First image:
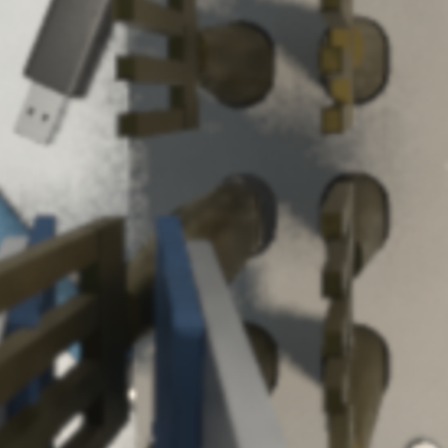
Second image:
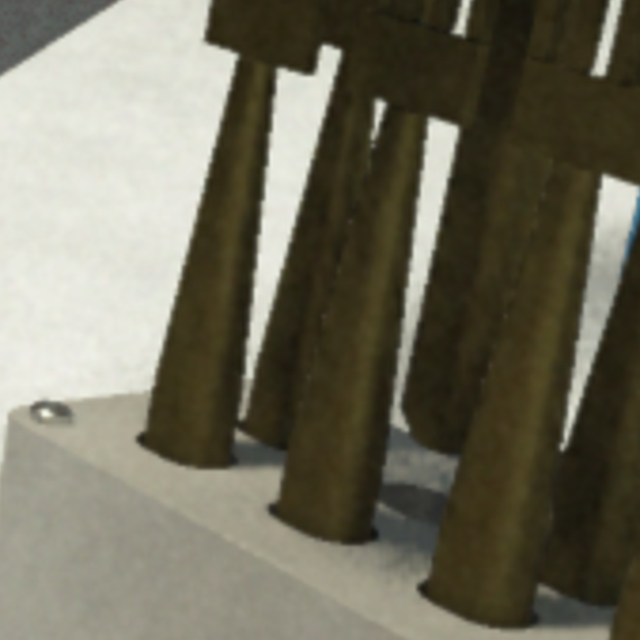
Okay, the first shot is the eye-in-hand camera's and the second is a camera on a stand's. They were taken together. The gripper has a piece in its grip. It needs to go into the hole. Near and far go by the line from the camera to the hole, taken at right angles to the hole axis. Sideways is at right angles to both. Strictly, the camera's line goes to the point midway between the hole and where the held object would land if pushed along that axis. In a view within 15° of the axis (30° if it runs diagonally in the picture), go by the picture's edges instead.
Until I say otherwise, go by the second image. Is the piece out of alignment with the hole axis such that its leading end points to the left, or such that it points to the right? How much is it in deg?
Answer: 0°
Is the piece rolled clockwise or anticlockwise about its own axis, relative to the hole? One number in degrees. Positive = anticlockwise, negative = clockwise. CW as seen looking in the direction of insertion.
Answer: 0
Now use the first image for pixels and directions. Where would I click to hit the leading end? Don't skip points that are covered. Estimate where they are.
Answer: (236, 219)
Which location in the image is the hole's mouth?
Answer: (242, 216)
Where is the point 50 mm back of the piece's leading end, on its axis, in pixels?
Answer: (187, 260)
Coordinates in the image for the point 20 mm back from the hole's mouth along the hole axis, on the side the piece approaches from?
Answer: (227, 229)
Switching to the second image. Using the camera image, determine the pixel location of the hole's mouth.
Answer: (425, 504)
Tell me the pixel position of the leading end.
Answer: (440, 445)
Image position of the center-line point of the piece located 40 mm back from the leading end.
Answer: (506, 145)
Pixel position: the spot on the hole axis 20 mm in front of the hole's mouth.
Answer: (456, 360)
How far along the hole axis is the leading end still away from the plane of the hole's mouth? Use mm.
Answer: 8.4 mm
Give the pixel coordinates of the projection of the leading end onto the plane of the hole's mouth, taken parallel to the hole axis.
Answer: (427, 505)
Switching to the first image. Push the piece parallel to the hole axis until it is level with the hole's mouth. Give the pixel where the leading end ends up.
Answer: (242, 214)
